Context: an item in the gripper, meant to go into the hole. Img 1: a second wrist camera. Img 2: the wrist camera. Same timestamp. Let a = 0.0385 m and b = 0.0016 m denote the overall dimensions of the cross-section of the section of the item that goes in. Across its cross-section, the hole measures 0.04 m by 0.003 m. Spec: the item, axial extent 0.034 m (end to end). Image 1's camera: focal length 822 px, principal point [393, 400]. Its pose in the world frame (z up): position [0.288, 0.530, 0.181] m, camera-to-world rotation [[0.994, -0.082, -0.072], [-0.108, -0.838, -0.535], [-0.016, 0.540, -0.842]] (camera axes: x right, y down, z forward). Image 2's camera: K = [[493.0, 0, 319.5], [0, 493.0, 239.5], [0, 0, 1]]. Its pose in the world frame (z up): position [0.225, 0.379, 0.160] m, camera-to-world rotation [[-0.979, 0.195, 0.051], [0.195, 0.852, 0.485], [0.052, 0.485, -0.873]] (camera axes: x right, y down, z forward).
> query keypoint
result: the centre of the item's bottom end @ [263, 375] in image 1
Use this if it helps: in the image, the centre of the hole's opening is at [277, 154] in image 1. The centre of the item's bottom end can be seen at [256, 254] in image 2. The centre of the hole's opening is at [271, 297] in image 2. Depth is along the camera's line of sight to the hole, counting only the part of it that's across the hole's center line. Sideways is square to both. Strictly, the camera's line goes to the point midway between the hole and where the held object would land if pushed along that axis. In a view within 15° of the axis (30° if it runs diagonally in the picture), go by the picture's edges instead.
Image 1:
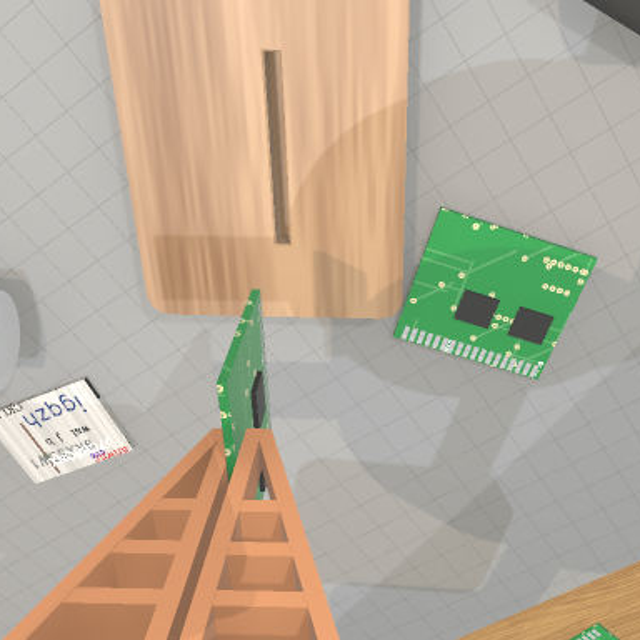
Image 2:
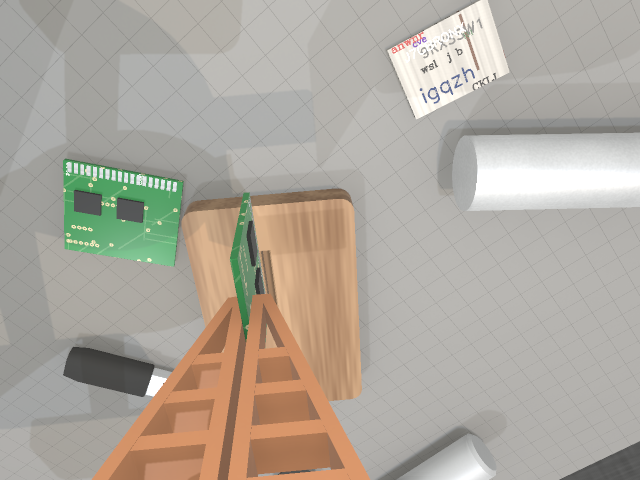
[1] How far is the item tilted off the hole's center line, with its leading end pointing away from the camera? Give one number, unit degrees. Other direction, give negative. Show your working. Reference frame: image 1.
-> If it were straight, the item would be seen about 32° from end-on
It's seen about 32° from end-on
Its tail end leans 32 - 32 = 0°
Answer: 0
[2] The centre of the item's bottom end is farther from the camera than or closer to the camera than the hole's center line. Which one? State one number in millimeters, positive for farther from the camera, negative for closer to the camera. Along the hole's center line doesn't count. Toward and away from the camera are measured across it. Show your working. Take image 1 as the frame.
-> Image 1: leading end at [263, 375], hole at [277, 154]
Image 2: leading end at [256, 254], hole at [271, 297]
Let g be the gap along the axis, d the offset away from image 1's camera, and s the offset to the right in image 1
s ≈ 12.3 mm
In image 1 it looks 40.2 mm out along the axis: 0.31 g + 0.94 d - 0.1 s = 40.2
In image 2 it looks -12.1 mm out along the axis: 0.58 g - 0.79 d - 0.17 s = -12.1
Solving: g = 29.5 mm, d = 34.3 mm
Answer: 34.3
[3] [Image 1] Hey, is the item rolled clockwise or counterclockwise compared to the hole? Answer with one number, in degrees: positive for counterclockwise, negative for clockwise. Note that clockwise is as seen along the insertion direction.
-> 0
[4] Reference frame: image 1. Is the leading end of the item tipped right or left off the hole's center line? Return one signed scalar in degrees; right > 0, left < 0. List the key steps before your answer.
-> Leading end at [263, 375]
10 mm back along its center line: [255, 402]
If it were straight, that would be at [255, 402]
The difference has a component of 0.0 px left
At about 5.25 px/mm, that's 0.0 / 5.25 = 0.0 mm
Its tail end leans asin(0.0 / 10) = 0° that way
Answer: 0
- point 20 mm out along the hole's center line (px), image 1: [262, 185]
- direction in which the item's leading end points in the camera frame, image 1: [0.02, -0.54, 0.84]
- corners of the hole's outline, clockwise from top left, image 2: [260, 251], [269, 251], [281, 338], [274, 339]
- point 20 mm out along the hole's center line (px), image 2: [269, 332]
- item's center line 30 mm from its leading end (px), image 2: [248, 319]
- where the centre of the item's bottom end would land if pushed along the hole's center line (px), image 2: [261, 209]
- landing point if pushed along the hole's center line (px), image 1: [282, 310]
